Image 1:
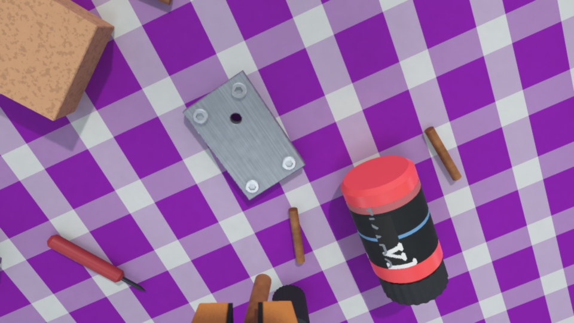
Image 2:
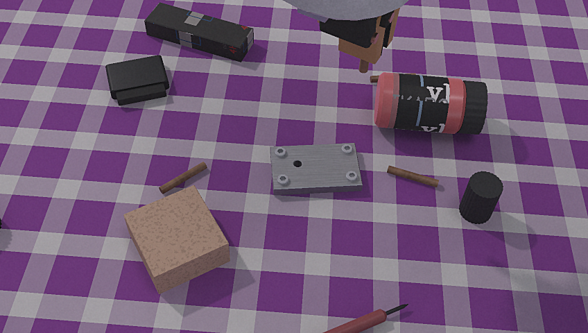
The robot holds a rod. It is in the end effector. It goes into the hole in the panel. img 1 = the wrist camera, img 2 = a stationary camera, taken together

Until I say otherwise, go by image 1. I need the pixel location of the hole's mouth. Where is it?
(235, 118)
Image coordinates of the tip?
(263, 280)
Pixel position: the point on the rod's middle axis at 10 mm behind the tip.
(256, 308)
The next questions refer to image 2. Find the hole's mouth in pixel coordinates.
(297, 163)
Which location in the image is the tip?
(363, 69)
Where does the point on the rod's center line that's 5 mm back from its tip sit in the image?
(364, 63)
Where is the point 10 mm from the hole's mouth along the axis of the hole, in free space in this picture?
(298, 152)
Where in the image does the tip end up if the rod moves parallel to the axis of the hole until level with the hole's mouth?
(348, 168)
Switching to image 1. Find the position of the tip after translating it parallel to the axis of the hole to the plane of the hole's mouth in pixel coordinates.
(262, 176)
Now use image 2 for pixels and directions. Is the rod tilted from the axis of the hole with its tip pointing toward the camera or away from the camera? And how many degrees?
9.9° away
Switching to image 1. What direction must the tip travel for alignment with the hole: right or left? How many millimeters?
14 mm left
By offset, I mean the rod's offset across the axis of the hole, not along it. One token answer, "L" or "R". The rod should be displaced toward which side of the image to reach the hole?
L
